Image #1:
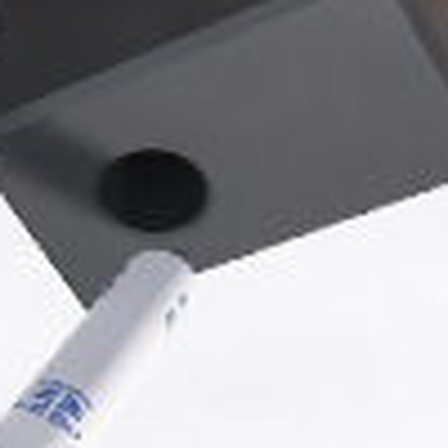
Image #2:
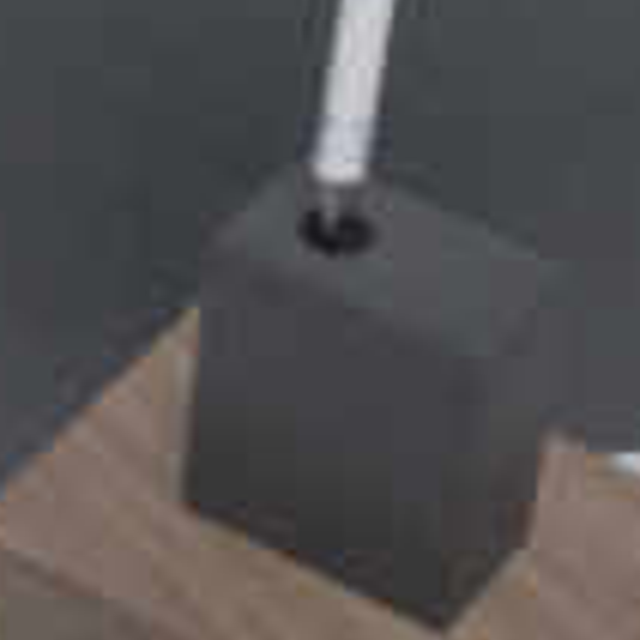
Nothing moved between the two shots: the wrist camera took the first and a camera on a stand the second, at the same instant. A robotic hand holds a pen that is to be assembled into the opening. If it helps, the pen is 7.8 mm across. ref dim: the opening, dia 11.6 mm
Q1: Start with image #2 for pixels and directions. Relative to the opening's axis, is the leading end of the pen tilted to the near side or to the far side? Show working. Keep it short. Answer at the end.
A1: If it were straight, the pen would be seen about 51° from end-on
It's seen about 73° from end-on
Its rear end leans 73 - 51 = 22° to the far side, so its leading end points to the near side
=> near side
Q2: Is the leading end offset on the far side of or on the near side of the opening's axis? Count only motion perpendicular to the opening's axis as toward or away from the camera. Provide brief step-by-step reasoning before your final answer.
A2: Image #2: leading end at (328, 231), opening at (337, 229)
Image #1: leading end at (186, 249), opening at (152, 196)
Let g be the gap along the axis, d the offset away from image #2's camera, and s the offset to the right in image #2
s ≈ -1.3 mm
In image #2 it looks -0.5 mm out along the axis: 0.78 g + 0.62 d = -0.5
In image #1 it looks 5.7 mm out along the axis: 0.61 g - 0.45 d - 0.65 s = 5.7
Solving: g = 3.8 mm, d = -5.6 mm
=> near side
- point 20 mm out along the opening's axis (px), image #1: (147, 316)
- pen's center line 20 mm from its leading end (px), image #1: (127, 326)
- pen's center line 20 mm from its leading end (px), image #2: (349, 108)
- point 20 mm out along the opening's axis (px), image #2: (350, 128)
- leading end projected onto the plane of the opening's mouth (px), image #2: (325, 250)
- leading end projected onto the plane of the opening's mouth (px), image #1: (187, 228)
